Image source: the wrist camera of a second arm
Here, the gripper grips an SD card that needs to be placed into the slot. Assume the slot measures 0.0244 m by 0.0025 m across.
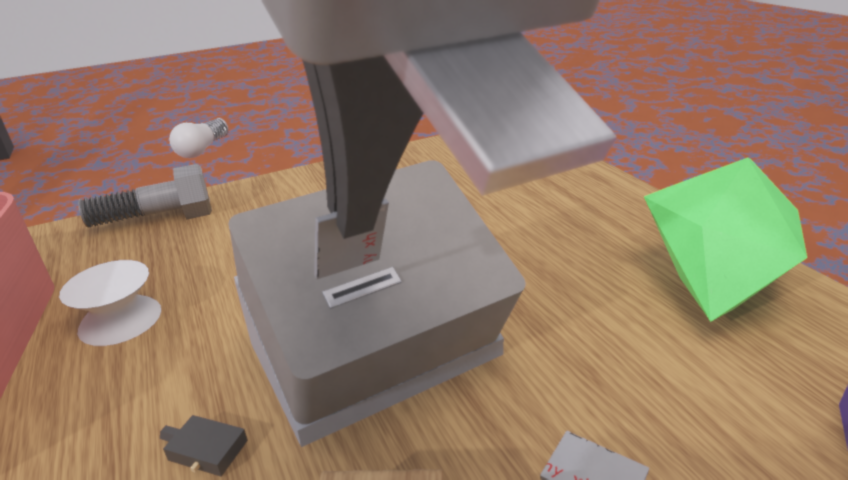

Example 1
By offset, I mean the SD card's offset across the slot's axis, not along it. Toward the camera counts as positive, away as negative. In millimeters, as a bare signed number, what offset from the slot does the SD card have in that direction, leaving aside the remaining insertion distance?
1
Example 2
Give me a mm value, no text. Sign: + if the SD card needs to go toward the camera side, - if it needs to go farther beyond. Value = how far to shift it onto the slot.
-1
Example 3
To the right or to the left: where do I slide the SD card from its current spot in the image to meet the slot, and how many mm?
To the right, 6 mm
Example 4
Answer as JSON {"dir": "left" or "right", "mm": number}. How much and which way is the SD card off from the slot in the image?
{"dir": "left", "mm": 6}
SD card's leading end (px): [347, 267]
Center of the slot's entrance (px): [362, 285]
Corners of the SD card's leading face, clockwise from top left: [314, 275], [377, 255], [379, 260], [316, 279]
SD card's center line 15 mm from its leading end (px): [349, 242]
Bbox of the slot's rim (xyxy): [331, 272, 393, 299]
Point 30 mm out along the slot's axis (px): [369, 237]
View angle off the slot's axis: 33 deg
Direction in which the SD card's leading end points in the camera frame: [-0.16, 0.60, 0.78]
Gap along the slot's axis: 12 mm
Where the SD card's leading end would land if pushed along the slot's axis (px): [345, 286]
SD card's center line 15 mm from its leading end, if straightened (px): [349, 242]
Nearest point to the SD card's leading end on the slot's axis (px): [365, 267]
